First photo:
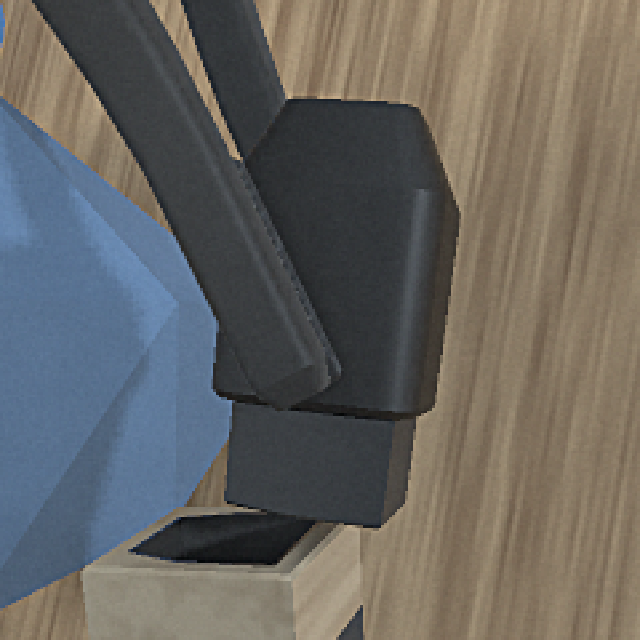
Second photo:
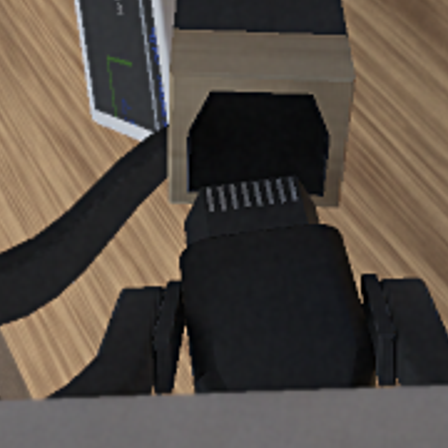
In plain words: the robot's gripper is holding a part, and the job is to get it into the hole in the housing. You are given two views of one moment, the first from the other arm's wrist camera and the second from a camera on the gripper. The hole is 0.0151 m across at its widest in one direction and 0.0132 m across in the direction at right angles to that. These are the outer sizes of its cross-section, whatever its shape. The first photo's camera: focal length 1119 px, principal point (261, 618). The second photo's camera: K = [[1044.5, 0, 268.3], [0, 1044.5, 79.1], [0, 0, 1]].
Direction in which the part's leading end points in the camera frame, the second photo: [-0.16, -0.64, 0.75]
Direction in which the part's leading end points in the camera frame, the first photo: [-0.10, 0.96, 0.25]
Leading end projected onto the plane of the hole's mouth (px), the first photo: (317, 541)
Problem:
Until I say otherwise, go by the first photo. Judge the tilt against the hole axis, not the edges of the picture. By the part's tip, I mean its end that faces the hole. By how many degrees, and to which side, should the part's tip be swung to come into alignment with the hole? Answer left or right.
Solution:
10 degrees, right
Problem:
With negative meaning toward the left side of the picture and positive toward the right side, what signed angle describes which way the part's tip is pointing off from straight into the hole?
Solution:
-10°
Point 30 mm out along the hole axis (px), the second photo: (265, 350)
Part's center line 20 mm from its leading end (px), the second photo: (280, 370)
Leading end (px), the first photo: (316, 506)
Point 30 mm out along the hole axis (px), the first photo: (197, 160)
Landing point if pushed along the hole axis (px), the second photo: (249, 202)
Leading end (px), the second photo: (250, 219)
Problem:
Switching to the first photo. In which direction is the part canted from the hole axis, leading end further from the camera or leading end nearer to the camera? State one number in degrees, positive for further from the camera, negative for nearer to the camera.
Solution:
-5
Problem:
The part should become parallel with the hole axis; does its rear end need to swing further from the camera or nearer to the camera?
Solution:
Nearer
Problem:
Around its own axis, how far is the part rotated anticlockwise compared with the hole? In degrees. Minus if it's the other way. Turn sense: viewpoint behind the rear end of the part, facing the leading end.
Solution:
5
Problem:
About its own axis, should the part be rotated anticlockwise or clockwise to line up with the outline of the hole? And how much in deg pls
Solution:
Clockwise, 5 degrees
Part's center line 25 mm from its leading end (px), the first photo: (352, 184)
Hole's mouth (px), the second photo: (258, 144)
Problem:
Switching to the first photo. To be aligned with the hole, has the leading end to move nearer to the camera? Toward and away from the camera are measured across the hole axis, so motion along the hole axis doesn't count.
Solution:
No
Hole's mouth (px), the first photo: (227, 536)
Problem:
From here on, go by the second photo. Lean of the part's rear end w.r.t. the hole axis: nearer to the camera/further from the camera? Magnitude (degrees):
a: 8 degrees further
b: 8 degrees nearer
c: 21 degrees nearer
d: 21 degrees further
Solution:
a
